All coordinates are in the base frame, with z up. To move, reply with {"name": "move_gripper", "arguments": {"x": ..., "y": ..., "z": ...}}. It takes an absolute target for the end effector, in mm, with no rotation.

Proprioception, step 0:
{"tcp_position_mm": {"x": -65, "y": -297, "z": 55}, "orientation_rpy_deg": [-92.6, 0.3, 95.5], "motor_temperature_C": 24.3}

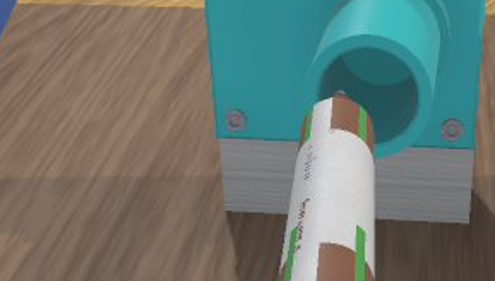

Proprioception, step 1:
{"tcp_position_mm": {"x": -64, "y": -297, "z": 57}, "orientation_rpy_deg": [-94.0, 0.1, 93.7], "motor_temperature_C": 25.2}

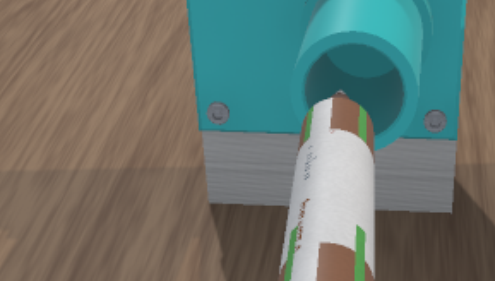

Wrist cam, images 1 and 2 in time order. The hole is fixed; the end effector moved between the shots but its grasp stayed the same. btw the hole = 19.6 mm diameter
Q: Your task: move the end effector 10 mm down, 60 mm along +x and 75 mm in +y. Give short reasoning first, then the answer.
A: Now at {"x": -64, "y": -297, "z": 57}
Move by {"x": 60, "y": 75, "z": -10}
x: -64 + 60 = -4
y: -297 + 75 = -222
z: 57 - 10 = 47
Answer: {"name": "move_gripper", "arguments": {"x": -4, "y": -222, "z": 47}}
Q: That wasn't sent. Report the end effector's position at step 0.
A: {"x": -65, "y": -297, "z": 55}
